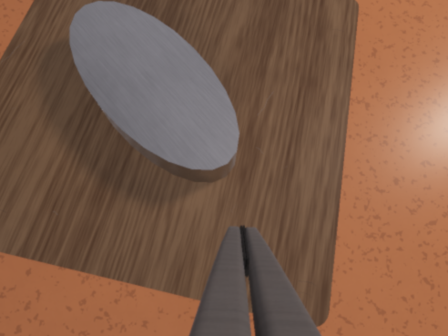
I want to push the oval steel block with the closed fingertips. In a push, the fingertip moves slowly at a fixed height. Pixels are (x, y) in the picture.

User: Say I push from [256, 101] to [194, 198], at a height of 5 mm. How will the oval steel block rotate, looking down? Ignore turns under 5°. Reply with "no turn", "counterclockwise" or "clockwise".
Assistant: clockwise
